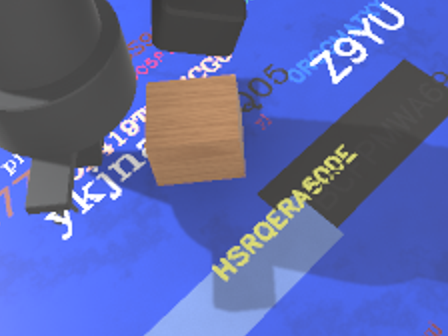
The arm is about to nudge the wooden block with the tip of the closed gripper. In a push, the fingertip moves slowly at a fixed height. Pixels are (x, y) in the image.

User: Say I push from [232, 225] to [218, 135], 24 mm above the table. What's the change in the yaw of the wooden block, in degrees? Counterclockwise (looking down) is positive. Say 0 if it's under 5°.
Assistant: 10
